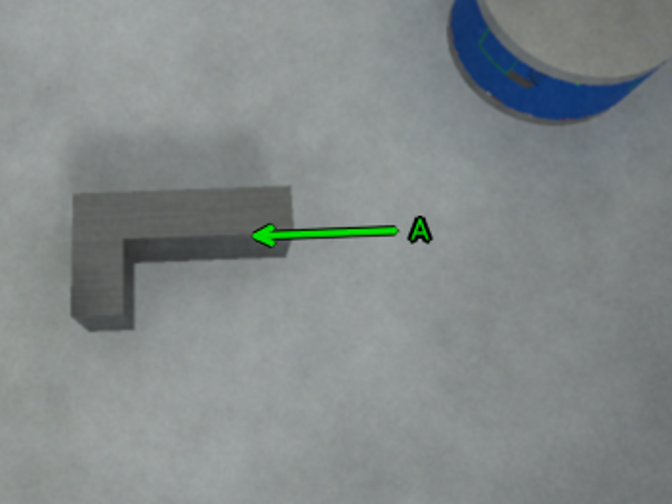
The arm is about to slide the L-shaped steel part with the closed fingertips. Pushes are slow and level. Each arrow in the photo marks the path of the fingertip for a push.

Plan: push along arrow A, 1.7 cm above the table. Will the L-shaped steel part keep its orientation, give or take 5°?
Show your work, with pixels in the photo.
The push goes from (394, 230) to (256, 235).
In the photo, it goes mostly left.
The center of mass is at (165, 242).
The push's line passes through the center of mass.
Pushing left, through the center of mass, slides it with almost no turn.
Answer: Yes
